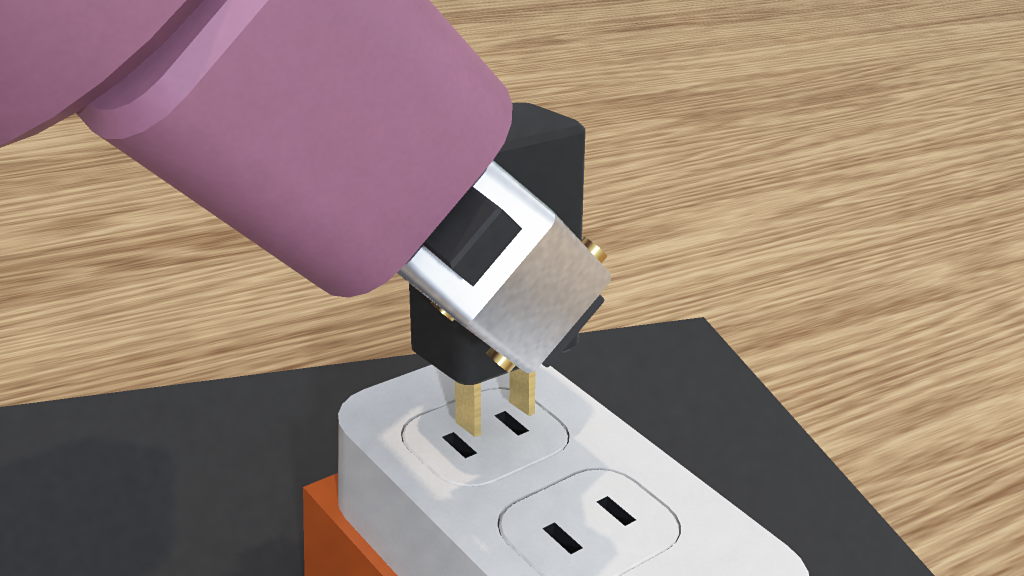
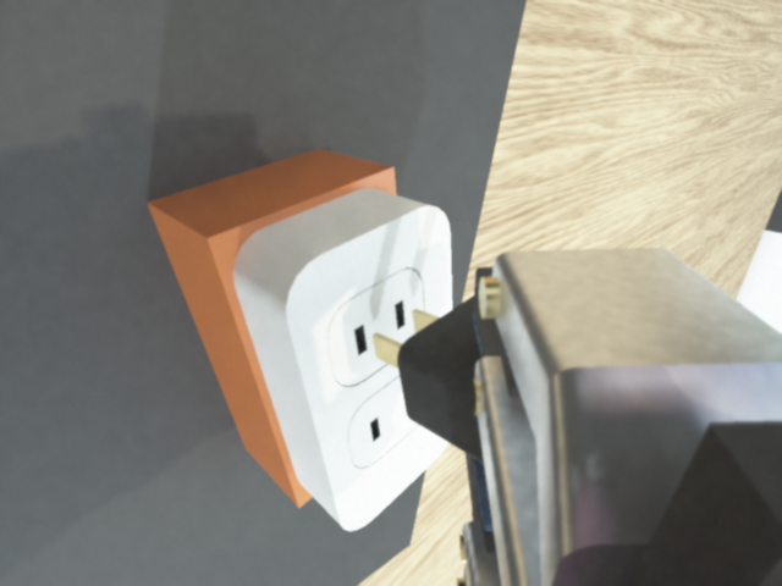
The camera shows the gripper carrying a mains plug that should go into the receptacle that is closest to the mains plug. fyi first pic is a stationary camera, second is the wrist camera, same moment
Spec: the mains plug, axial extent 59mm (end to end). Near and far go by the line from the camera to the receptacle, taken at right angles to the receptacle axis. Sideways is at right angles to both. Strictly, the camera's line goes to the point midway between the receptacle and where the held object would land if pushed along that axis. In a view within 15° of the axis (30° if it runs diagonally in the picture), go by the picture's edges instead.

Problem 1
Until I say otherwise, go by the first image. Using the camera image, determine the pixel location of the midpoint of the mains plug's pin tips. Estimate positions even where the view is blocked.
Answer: (495, 419)

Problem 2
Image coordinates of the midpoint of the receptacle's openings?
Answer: (485, 433)

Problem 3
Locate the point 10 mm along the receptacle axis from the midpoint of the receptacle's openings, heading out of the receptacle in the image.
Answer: (489, 391)

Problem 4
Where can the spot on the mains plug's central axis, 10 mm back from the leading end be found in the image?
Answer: (495, 374)

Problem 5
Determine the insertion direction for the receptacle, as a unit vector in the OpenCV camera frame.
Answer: [-0.08, 0.86, 0.51]

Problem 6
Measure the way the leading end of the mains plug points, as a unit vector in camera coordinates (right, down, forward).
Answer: [0.00, 0.91, 0.42]

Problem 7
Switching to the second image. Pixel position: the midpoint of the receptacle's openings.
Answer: (381, 327)

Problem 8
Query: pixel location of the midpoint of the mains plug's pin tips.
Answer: (395, 332)

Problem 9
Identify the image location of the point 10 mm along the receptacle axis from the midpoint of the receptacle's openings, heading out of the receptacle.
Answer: (411, 344)

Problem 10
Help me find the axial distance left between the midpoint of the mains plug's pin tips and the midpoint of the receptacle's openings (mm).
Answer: 3 mm

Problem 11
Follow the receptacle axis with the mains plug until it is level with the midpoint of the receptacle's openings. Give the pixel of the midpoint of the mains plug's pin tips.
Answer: (385, 326)

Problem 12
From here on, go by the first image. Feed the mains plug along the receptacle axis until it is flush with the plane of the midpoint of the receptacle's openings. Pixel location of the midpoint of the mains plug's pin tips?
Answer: (494, 433)

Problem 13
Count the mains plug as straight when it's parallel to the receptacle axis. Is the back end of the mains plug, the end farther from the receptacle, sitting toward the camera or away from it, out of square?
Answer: Away from it

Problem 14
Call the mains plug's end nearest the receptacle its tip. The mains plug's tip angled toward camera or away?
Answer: toward

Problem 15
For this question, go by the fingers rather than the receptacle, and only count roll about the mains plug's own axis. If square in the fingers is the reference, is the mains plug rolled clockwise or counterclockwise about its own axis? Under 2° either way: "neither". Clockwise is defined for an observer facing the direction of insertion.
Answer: neither

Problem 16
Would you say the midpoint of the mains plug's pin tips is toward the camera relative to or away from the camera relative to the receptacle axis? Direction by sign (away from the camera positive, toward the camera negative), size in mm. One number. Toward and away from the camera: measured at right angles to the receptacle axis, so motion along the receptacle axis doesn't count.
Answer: 0

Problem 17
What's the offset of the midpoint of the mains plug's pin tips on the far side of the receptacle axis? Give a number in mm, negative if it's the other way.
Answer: 0

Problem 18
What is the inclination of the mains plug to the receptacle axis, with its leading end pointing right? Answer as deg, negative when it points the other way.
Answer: +5

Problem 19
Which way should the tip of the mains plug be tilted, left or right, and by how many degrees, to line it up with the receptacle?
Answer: Left, 5 degrees
